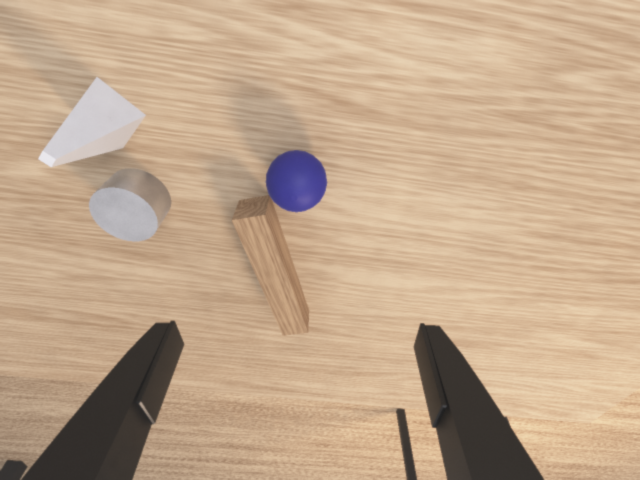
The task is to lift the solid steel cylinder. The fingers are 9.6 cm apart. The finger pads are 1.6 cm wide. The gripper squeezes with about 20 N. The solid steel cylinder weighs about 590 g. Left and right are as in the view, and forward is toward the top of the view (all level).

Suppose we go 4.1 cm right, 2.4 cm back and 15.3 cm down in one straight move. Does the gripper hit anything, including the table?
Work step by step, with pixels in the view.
Path of the gripper's tip: [297, 333] to [362, 192]
Height above the table: 18.1 cm to 2.8 cm
After 14.0 cm, a finger hits the ball at [291, 196].
Answer: Yes.
